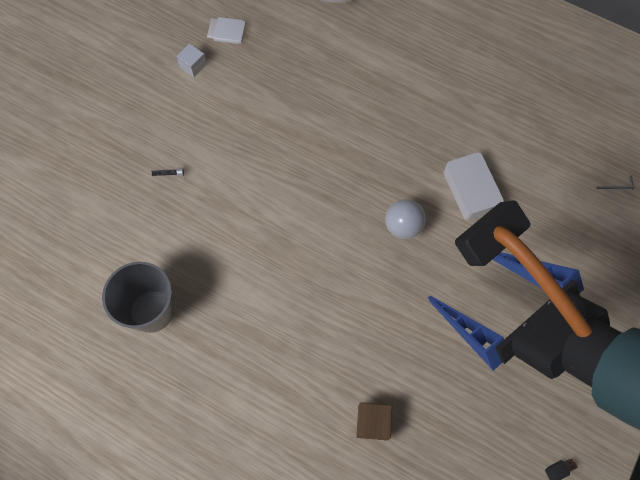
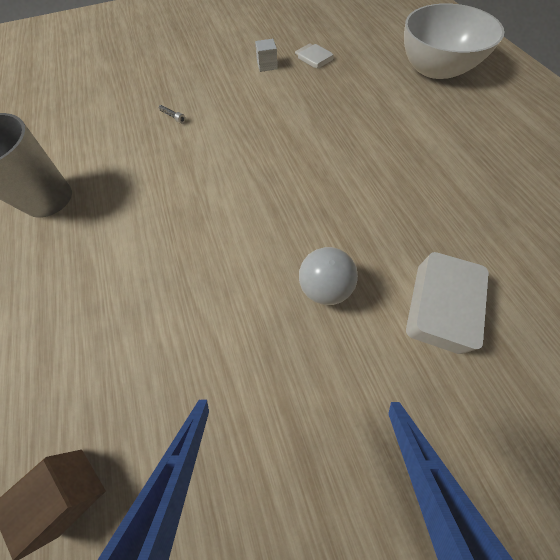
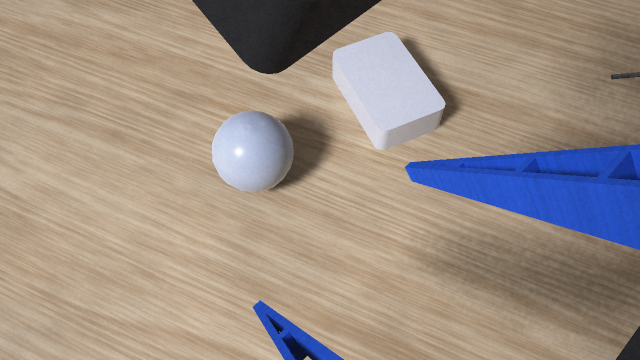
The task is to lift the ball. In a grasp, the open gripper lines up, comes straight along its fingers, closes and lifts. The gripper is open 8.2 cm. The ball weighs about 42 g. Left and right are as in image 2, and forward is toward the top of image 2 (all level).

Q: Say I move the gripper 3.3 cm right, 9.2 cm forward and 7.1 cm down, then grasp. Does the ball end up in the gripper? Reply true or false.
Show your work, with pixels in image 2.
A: Open fingertips: (283, 284) and (383, 283)
Their height above the table: 3.9 cm
Way in: clear.
The fingers overlap it by 0.7 cm from their tips.
They meet a corner or a slope.
That's too steep for friction to hold.
Answer: false

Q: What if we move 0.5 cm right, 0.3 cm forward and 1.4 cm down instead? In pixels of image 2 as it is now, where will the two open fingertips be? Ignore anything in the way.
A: (225, 398) and (389, 400)

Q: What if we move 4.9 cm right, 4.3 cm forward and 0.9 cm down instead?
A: (309, 320) and (461, 320)
